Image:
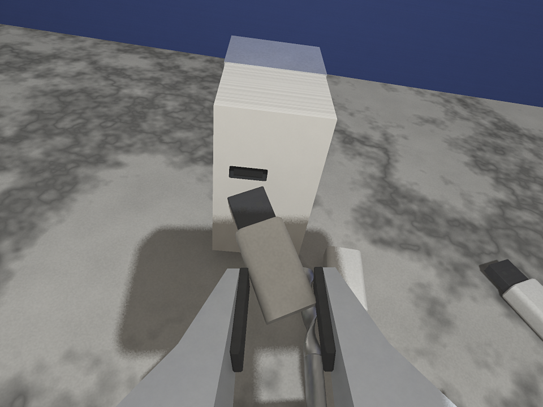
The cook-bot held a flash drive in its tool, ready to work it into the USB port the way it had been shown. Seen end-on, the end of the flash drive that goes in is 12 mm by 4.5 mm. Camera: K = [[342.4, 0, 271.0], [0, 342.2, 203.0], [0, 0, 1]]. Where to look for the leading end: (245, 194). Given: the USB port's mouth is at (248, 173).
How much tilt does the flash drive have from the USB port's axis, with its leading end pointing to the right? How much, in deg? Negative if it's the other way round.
-24
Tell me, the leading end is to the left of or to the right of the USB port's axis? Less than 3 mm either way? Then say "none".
none
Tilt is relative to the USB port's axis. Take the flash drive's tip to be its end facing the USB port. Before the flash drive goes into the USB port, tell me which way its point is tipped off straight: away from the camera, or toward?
Toward
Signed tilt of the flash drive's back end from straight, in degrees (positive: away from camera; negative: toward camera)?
+20°
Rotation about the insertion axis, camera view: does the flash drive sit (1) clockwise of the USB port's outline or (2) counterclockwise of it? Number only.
2
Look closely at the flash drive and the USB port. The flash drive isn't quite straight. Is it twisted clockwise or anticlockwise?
anticlockwise
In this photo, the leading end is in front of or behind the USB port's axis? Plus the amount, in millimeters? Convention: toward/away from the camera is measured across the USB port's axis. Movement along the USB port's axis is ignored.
behind, 3.6 mm
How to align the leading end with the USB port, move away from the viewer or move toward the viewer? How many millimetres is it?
toward, 3.6 mm
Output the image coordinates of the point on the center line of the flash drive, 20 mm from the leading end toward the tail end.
(267, 251)
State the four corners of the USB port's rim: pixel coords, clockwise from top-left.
(229, 165), (268, 169), (266, 181), (228, 177)
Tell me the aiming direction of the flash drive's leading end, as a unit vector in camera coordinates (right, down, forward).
[-0.36, -0.85, 0.38]
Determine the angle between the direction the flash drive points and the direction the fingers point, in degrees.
39°
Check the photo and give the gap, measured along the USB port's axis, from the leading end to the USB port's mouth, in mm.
6.2 mm
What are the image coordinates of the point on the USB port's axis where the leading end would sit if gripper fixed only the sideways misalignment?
(247, 185)
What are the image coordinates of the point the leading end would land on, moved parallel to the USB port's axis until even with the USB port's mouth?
(246, 182)
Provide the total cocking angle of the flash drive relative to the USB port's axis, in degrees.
31°
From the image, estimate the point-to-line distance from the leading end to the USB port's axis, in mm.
3.6 mm
